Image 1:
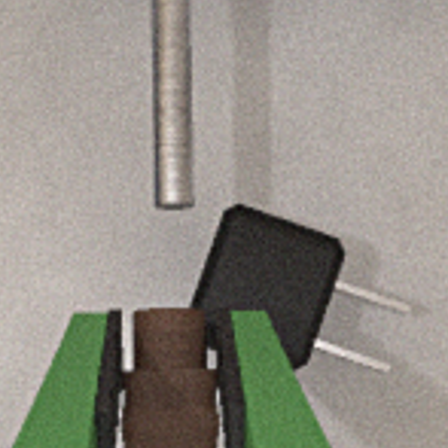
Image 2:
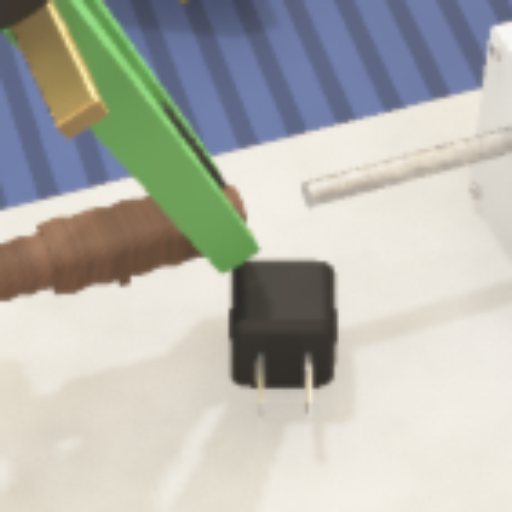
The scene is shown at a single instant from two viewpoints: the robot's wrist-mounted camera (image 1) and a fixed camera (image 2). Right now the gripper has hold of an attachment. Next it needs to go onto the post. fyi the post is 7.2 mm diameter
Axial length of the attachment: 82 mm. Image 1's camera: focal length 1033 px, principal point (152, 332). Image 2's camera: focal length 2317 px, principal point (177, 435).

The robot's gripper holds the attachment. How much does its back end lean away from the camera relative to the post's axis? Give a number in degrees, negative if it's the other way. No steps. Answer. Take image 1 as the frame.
0
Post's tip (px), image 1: (174, 206)
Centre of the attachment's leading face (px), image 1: (169, 311)
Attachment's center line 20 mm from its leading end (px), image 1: (170, 423)
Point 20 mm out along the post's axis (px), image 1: (176, 317)
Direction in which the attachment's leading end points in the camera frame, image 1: [-0.01, -1.00, 0.07]
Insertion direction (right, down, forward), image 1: [-0.02, -1.00, 0.07]
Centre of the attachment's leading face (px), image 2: (238, 209)
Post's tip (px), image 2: (306, 195)
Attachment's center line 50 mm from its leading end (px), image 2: (58, 257)
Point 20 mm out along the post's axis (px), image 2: (236, 214)
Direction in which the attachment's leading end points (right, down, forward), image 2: [0.94, -0.27, 0.21]
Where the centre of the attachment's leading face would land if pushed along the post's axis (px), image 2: (304, 191)
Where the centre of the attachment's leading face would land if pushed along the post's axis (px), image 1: (167, 206)
